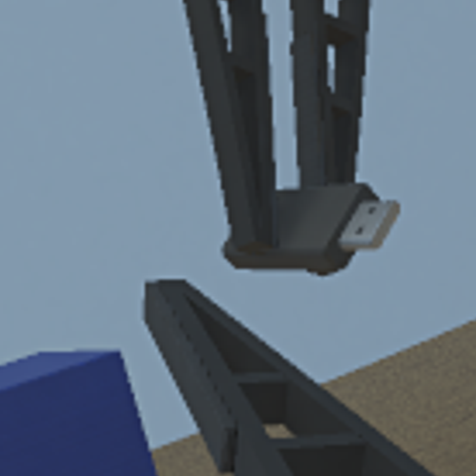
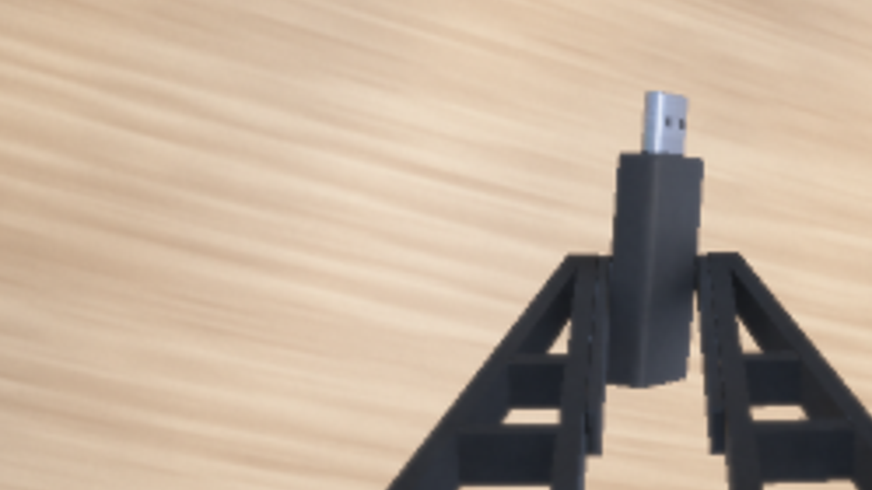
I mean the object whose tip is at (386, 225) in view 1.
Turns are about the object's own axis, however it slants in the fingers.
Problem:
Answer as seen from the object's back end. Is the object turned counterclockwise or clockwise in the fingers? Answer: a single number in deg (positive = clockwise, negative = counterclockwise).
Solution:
-26

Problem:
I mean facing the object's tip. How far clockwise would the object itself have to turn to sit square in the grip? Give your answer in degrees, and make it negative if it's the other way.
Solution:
-26

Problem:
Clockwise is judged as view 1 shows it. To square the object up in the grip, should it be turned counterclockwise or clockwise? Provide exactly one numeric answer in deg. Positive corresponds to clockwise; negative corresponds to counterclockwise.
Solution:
-26
